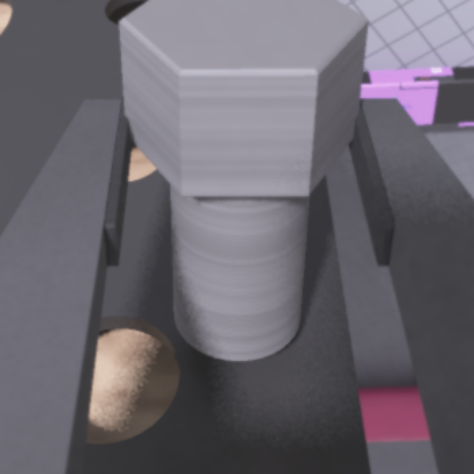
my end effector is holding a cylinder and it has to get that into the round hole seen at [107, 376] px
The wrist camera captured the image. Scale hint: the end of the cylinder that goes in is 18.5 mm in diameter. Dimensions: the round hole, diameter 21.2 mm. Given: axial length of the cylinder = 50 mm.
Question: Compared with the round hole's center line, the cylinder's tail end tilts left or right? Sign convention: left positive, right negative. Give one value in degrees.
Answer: -5

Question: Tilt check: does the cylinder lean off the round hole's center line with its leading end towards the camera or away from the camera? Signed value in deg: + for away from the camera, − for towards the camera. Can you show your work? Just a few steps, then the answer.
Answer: If it were straight, the cylinder would be seen about 35° from end-on
It's seen about 44° from end-on
Its tail end leans 44 - 35 = 9° away from the camera, so its leading end points towards the camera
Answer: -9

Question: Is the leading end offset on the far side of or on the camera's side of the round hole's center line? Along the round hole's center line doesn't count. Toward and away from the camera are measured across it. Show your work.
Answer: Leading end at (236, 322), round hole at (107, 376)
Gap along the axis ≈ 2.7 mm
Pushed straight in, it lands at (237, 332)
Its miss has a component of 19.2 px away from the camera
Scale that way ≈ 5.78 px/mm
Offset = 19.2 / 5.78 = 3.3 mm
Answer: far side
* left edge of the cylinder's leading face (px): (188, 327)
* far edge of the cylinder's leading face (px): (227, 288)
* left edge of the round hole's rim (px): (35, 389)
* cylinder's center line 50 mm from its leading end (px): (243, 18)
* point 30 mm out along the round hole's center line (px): (72, 243)
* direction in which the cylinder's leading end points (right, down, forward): [0.01, 0.84, 0.55]
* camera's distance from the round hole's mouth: 13.6 cm
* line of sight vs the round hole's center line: 33°
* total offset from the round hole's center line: 20.3 mm
